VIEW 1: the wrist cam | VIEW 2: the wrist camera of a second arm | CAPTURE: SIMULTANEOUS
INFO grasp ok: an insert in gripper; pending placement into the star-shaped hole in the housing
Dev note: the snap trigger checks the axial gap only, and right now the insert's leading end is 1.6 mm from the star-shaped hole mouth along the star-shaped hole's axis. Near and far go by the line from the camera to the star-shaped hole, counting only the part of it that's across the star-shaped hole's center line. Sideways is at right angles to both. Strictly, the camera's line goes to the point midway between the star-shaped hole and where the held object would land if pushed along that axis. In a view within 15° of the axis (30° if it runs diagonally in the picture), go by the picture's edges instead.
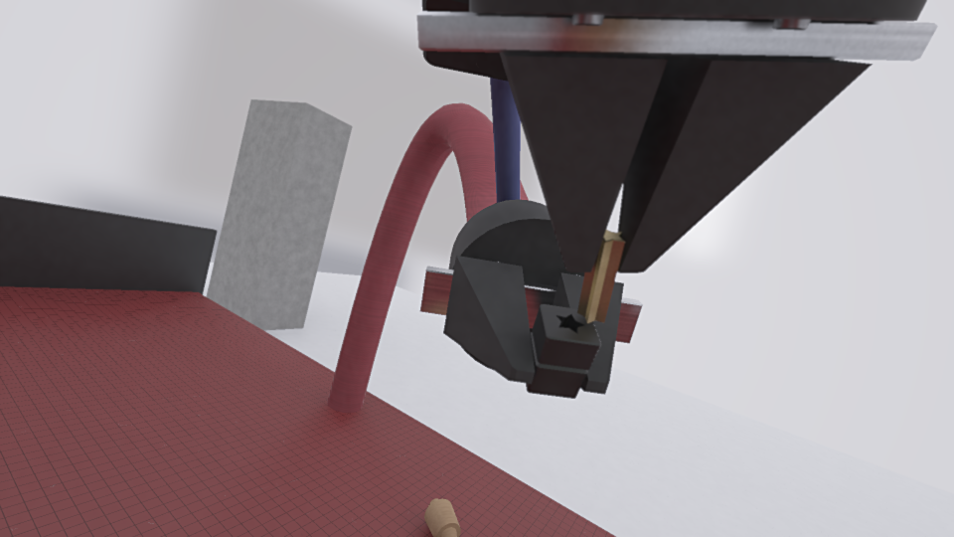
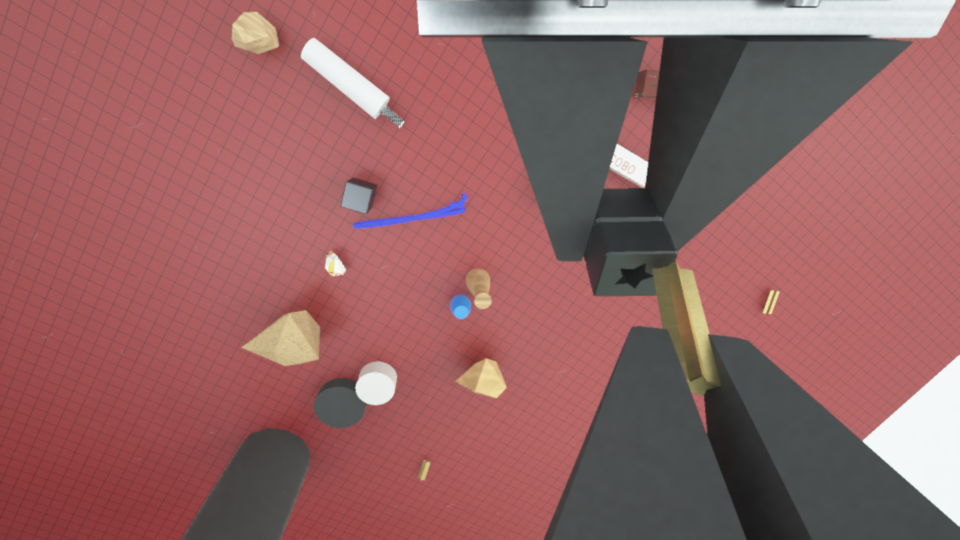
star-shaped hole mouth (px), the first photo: (569, 322)
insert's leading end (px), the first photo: (591, 316)
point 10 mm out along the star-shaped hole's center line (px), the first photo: (580, 295)
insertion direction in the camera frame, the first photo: [-0.18, 0.83, 0.53]
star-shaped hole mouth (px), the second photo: (633, 276)
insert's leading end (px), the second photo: (670, 272)
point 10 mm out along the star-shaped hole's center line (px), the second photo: (646, 311)
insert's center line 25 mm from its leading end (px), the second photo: (692, 376)
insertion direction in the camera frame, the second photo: [0.00, -0.74, 0.67]
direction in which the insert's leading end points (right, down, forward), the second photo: [0.16, -0.74, 0.66]
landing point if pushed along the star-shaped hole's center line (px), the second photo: (668, 267)
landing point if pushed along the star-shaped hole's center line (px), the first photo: (590, 320)
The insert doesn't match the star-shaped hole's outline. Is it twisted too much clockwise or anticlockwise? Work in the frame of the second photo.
anticlockwise
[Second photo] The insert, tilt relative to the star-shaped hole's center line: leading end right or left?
right
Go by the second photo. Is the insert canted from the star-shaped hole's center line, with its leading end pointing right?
yes
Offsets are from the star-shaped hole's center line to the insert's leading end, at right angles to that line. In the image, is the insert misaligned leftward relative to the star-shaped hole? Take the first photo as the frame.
No
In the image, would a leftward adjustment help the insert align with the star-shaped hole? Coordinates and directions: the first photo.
Yes
